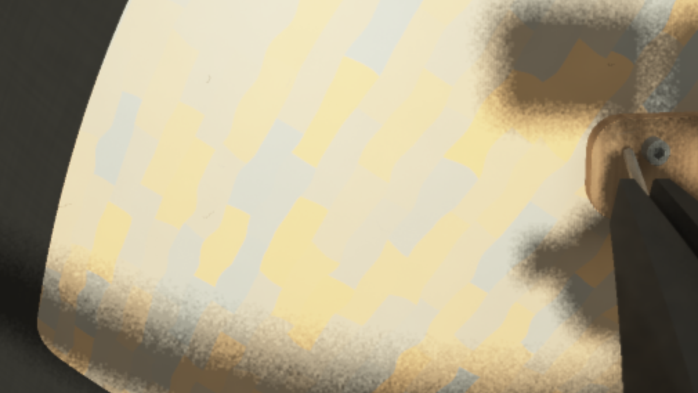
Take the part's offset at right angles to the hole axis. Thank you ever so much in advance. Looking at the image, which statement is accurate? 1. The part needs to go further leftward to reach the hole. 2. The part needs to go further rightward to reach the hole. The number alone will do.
2
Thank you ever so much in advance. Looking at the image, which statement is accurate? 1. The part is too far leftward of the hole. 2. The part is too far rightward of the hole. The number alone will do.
1
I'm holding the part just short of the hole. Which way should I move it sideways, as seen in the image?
Right.
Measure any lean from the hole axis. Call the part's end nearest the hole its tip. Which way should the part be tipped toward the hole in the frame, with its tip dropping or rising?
dropping
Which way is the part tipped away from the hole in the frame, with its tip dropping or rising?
rising
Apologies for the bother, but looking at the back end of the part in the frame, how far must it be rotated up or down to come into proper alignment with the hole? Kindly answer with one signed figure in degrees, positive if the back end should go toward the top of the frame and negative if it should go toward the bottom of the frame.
+3.6°
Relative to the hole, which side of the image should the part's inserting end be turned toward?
Left
